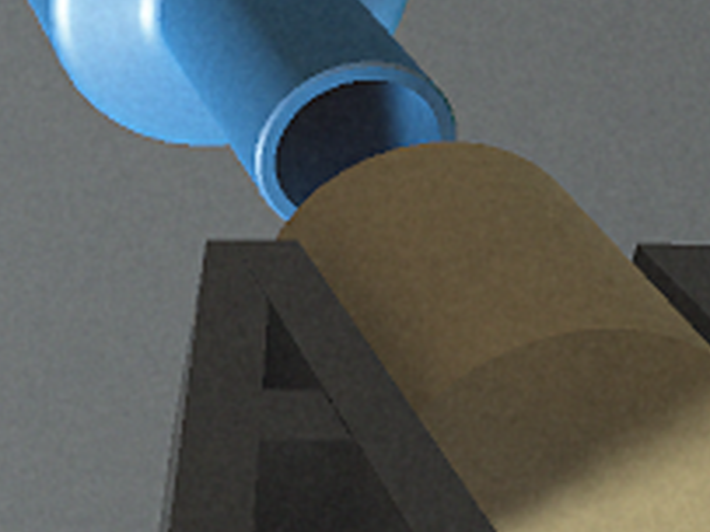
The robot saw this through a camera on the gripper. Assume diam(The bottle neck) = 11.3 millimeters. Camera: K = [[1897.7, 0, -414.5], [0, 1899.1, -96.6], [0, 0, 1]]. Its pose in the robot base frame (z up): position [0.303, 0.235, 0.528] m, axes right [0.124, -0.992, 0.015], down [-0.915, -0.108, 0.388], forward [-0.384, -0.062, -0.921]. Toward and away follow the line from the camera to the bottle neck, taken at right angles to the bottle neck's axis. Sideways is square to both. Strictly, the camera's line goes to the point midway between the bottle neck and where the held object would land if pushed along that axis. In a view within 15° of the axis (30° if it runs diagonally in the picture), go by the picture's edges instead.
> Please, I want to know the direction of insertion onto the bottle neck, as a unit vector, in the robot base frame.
[0.00, 0.00, -1.00]

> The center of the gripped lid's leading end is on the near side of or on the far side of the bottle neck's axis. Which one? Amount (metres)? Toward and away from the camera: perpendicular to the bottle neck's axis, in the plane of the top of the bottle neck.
Far side, 0.0018 m

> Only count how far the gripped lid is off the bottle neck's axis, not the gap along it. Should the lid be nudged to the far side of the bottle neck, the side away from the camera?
No

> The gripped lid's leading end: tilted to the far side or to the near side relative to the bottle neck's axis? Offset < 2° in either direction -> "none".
none

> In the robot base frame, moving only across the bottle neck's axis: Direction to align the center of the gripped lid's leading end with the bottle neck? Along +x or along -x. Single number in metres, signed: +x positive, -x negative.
0.0023

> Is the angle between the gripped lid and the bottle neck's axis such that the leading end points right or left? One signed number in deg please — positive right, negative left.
0

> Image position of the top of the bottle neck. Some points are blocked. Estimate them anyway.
[357, 152]

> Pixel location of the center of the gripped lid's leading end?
[418, 280]

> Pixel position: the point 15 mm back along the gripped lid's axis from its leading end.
[558, 471]

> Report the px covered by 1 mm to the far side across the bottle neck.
14.9

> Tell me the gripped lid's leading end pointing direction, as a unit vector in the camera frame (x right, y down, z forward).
[-0.01, -0.39, 0.92]

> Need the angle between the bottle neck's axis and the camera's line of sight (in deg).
37°

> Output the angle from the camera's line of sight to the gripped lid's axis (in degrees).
41°

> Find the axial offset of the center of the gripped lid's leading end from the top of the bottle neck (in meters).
0.0092 m

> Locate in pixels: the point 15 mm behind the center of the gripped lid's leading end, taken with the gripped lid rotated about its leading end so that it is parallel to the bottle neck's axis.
[558, 471]

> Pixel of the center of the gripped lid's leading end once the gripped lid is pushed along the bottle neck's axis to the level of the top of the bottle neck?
[350, 188]
